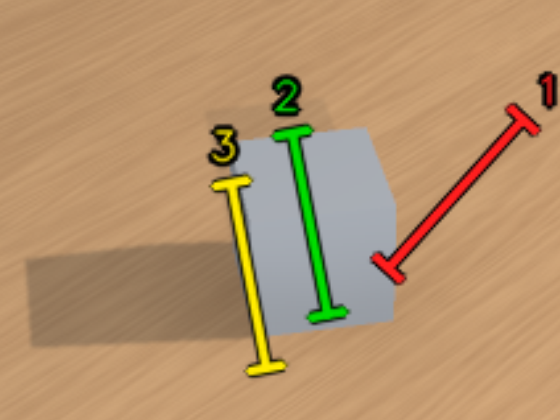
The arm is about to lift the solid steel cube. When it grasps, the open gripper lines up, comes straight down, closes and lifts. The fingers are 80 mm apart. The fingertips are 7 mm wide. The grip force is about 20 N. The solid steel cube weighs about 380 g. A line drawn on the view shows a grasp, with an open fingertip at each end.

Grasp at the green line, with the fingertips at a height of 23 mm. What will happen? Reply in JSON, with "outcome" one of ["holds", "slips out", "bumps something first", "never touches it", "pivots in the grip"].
{"outcome": "holds"}
